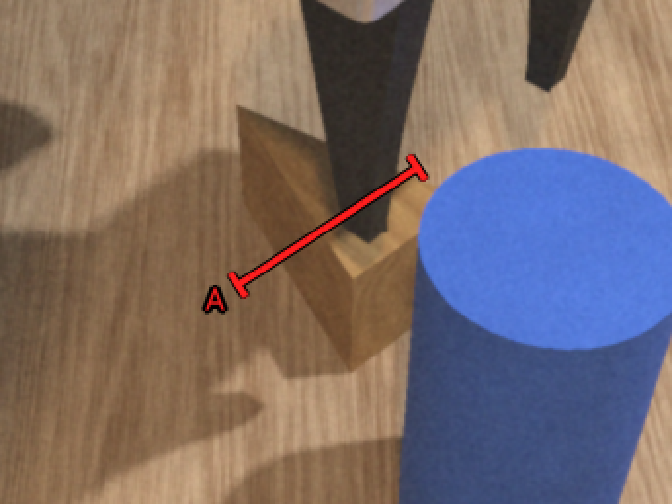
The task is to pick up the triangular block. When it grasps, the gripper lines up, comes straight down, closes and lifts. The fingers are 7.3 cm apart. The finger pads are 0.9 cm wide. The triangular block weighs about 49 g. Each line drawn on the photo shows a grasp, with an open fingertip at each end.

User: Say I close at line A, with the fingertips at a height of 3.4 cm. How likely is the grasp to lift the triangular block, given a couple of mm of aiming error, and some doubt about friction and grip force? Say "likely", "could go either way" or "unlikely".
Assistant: likely
